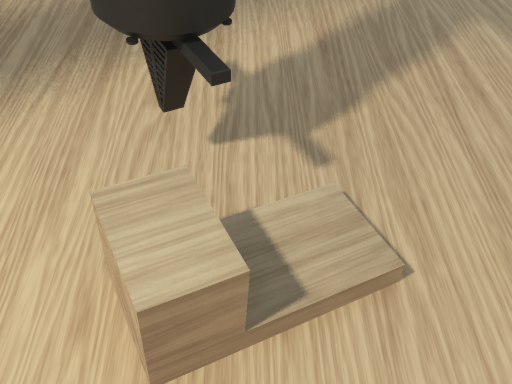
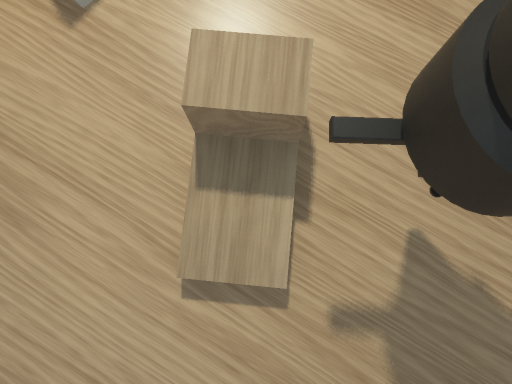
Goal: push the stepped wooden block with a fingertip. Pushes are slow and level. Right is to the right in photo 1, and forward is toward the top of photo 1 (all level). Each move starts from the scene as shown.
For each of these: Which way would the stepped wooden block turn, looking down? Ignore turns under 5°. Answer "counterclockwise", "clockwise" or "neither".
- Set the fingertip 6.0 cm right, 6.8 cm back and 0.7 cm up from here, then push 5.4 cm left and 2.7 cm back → neither
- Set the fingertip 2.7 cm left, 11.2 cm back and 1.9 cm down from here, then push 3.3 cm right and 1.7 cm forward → neither
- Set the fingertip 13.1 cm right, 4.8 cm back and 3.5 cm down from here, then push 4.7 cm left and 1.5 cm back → neither
